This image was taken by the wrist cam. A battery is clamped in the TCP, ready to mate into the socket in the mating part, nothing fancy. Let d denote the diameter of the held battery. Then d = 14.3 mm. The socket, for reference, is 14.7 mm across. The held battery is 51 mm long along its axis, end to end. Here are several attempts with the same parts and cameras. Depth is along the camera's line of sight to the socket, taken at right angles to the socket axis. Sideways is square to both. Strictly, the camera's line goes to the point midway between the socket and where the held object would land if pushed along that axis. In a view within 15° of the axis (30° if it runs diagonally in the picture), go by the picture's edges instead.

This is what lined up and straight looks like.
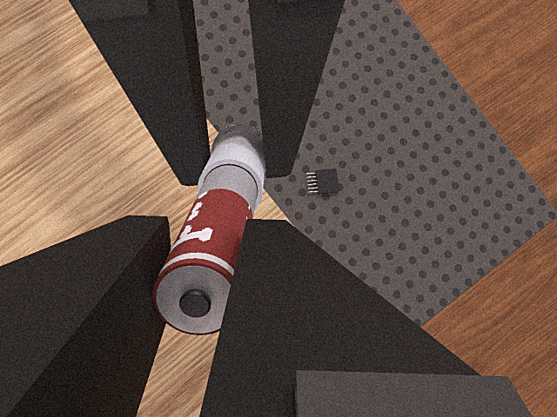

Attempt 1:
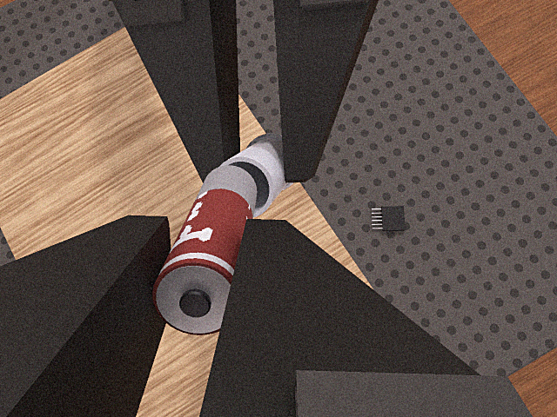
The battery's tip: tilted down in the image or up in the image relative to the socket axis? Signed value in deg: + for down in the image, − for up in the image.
-6

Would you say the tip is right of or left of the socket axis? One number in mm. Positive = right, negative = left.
-2.7

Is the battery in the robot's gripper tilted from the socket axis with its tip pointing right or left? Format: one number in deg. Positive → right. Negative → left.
-12
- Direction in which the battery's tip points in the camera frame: [0.01, -0.39, 0.92]

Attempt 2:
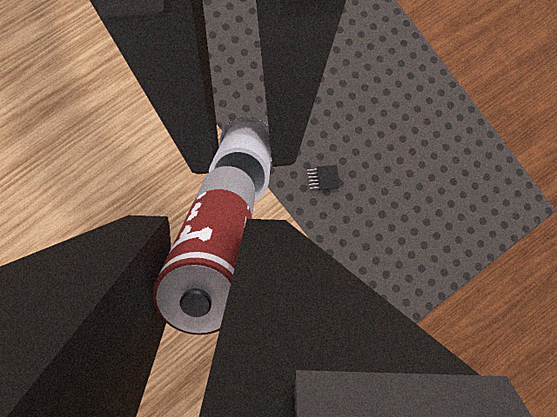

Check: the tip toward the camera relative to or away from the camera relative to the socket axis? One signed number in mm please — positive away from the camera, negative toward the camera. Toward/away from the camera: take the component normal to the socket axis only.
1.4

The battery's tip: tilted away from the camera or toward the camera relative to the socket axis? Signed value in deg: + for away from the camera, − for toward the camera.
1

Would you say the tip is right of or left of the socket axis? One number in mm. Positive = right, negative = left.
-1.6

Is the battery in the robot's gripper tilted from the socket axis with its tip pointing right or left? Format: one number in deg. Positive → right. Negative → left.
0
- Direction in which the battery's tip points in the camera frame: [0.00, -0.39, 0.92]

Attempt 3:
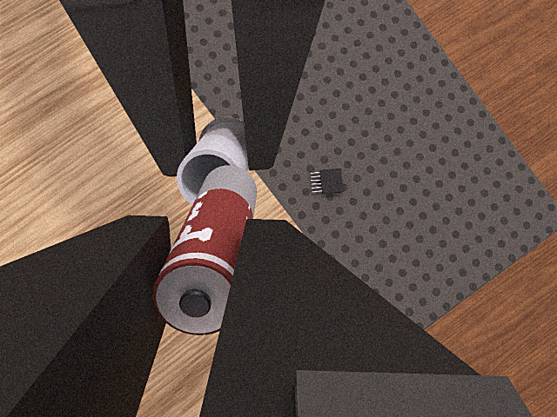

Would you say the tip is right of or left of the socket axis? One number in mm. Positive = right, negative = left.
6.0

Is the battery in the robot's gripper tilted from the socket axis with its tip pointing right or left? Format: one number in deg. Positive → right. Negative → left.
-2
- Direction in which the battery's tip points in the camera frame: [0.01, -0.39, 0.92]

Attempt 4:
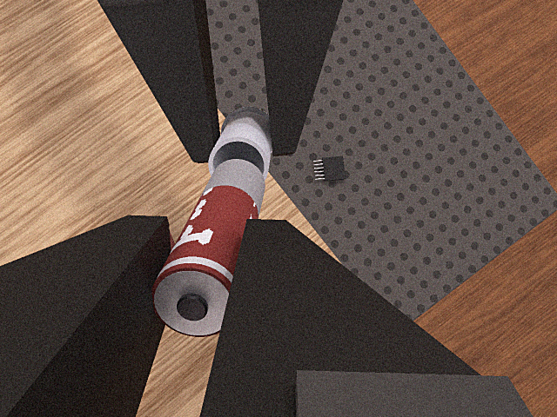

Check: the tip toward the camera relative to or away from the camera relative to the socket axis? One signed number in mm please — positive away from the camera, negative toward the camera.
0.6

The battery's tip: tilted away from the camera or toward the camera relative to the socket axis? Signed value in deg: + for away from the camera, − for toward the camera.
-2

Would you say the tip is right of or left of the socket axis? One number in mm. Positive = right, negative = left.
1.4

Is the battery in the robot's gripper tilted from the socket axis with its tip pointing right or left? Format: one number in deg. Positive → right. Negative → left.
1
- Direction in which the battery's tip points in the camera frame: [0.06, -0.44, 0.90]

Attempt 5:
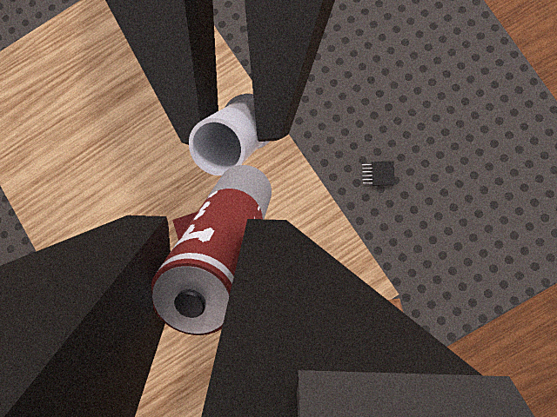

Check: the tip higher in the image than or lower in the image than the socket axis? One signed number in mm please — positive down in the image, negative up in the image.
7.3

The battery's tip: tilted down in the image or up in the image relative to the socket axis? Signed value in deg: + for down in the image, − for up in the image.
0

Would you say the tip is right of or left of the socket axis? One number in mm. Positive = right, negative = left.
12.1

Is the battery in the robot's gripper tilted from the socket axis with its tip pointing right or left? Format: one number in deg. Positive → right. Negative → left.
-6
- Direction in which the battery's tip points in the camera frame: [0.10, -0.40, 0.91]

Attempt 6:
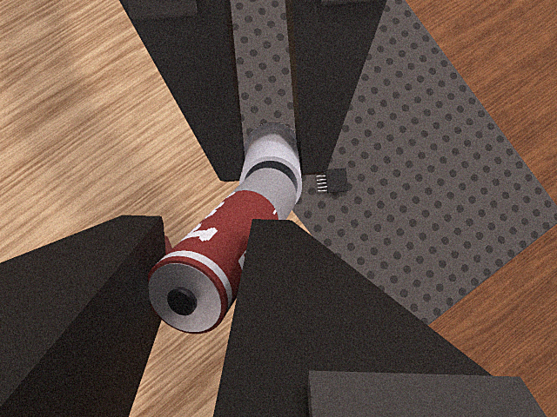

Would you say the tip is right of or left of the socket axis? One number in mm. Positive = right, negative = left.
0.0

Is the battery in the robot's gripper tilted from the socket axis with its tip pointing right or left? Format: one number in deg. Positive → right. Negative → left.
15
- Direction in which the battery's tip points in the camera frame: [0.26, -0.37, 0.89]

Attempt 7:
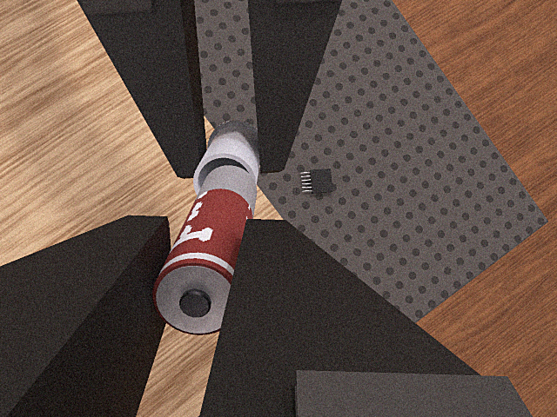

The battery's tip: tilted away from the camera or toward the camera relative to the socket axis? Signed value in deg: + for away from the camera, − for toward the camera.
0

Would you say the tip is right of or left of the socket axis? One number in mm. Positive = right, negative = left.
1.9

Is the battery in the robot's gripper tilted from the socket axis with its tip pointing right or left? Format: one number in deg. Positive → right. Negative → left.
0
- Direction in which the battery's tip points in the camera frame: [0.01, -0.39, 0.92]
